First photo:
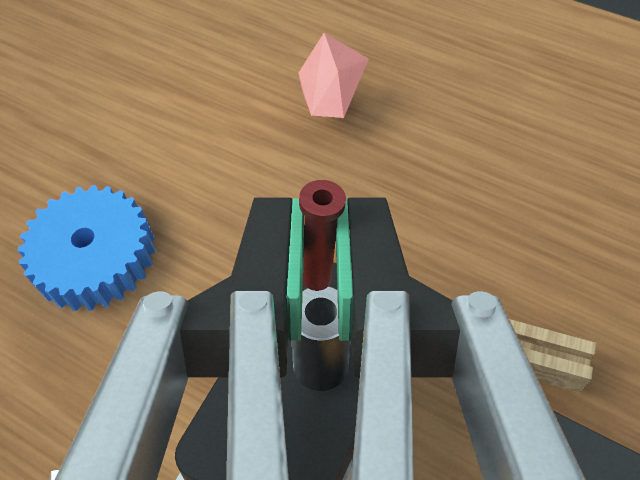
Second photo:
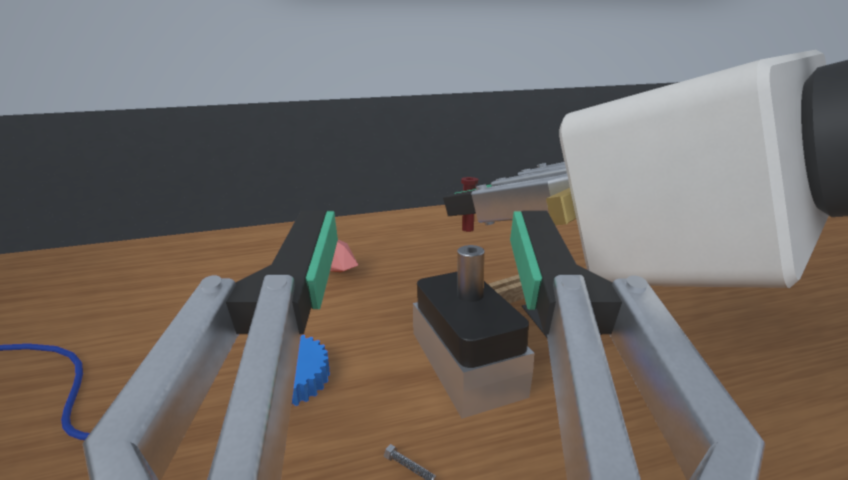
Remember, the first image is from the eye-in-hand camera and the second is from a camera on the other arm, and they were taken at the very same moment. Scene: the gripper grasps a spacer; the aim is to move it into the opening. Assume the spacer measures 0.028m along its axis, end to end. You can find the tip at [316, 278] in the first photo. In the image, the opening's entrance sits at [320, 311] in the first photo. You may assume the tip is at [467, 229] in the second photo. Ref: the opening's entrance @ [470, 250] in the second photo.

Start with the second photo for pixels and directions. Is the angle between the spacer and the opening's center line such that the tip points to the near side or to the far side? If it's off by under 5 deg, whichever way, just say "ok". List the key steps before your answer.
If it were straight, the spacer would be seen about 69° from end-on
It's seen about 71° from end-on
Its tail end leans 71 - 69 = 2° to the far side, so its tip points to the near side
Final answer: ok

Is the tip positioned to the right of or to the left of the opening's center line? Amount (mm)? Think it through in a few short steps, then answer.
Tip at [467, 229], opening at [470, 250]
Gap along the axis ≈ 11.9 mm
Pushed straight in, it lands at [467, 249]
Its miss has a component of 3.3 px left
Scale that way ≈ 1.82 px/mm
Offset = 3.3 / 1.82 = 1.8 mm
Final answer: Left, 1.8 mm

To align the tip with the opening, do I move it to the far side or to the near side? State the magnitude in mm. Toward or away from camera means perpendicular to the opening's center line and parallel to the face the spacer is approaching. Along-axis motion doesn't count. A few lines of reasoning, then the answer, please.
The second photo: tip at [467, 229], opening at [470, 250]
The first photo: tip at [316, 278], opening at [320, 311]
Let g be the gap along the axis, d the offset away from the second photo's camera, and s the offset to the right in the second photo
s ≈ -1.8 mm
In the second photo it looks 11.0 mm out along the axis: 0.92 g + 0.4 d = 11.0
In the first photo it looks -0.9 mm across the axis (right is positive): 0.78 d + 0.62 s = -0.9
Solving: g = 11.8 mm, d = 0.3 mm
Final answer: Near side, 0.3 mm
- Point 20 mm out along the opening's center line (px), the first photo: [321, 263]
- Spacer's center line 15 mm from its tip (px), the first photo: [319, 238]
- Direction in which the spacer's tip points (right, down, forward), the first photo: [-0.04, 0.59, 0.81]
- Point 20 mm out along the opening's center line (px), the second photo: [471, 215]
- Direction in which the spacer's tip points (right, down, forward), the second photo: [0.00, 0.94, 0.35]
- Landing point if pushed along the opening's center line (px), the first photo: [317, 305]

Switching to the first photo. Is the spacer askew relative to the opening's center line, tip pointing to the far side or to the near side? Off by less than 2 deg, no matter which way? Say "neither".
neither

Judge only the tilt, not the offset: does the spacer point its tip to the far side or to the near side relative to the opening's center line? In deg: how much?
0 deg
